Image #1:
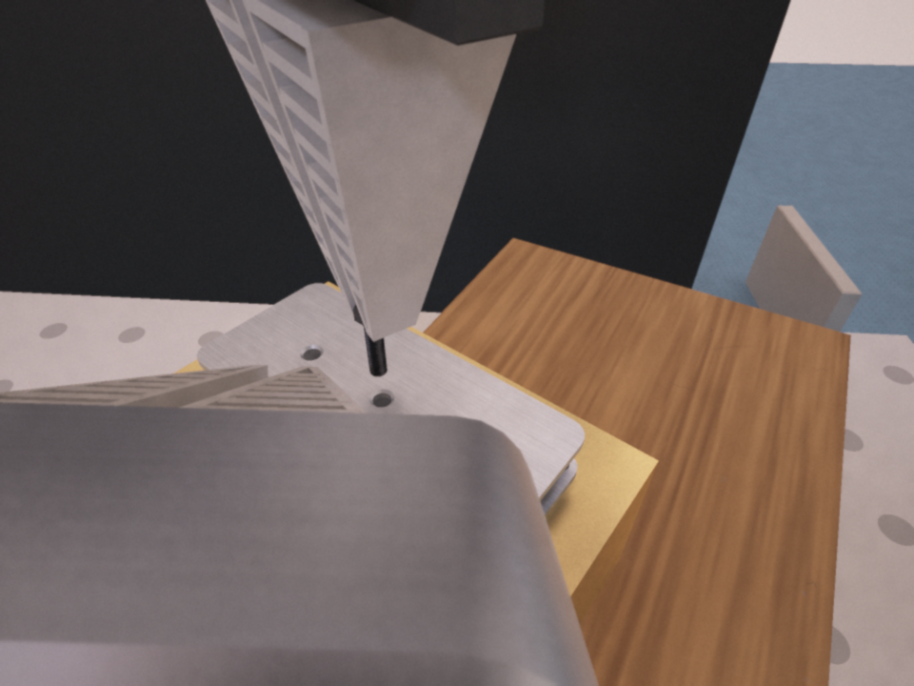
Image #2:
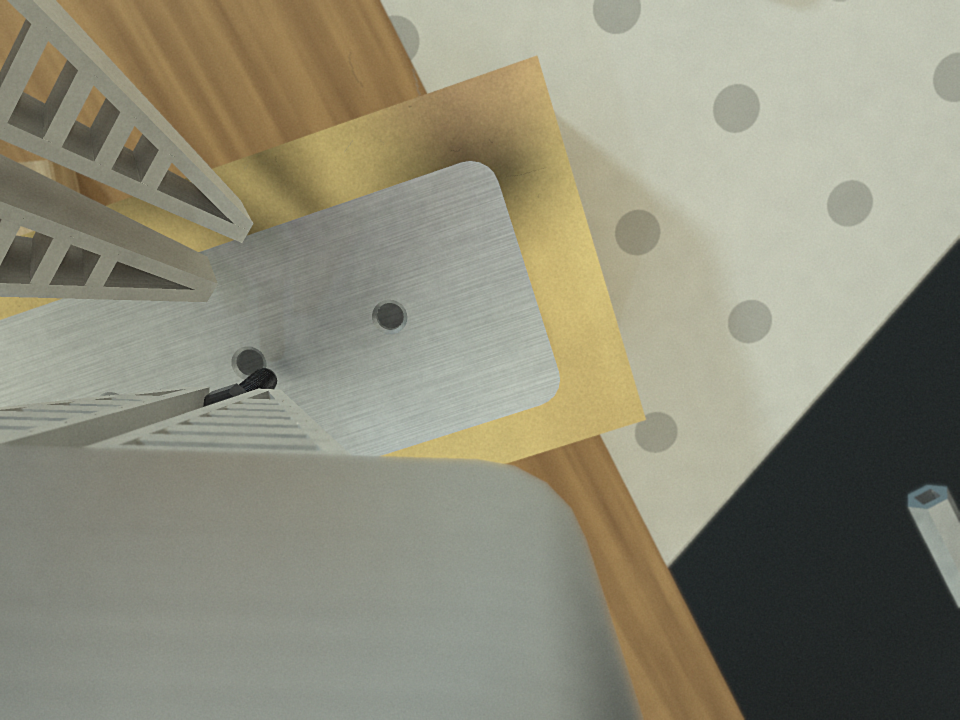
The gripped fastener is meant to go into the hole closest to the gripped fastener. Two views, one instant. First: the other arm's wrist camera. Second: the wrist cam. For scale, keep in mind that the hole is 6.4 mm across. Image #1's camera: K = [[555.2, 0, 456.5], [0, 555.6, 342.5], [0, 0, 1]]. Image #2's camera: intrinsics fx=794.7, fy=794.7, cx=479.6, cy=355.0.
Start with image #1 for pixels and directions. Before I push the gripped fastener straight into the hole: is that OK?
No. Move the gripped fastener 6 mm towards the camera. Then slide it straight in.
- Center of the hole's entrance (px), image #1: (381, 398)
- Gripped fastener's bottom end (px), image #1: (378, 371)
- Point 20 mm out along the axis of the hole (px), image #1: (376, 353)
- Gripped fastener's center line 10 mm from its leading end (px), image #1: (375, 348)
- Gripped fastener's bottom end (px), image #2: (264, 379)
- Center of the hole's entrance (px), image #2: (248, 363)
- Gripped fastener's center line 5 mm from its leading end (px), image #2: (258, 385)
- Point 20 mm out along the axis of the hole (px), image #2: (222, 385)
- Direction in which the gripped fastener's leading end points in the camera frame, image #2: [0.01, -0.22, 0.98]
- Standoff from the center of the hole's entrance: 7 mm
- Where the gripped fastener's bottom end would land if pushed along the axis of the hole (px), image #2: (272, 372)
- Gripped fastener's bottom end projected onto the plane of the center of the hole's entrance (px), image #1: (380, 385)
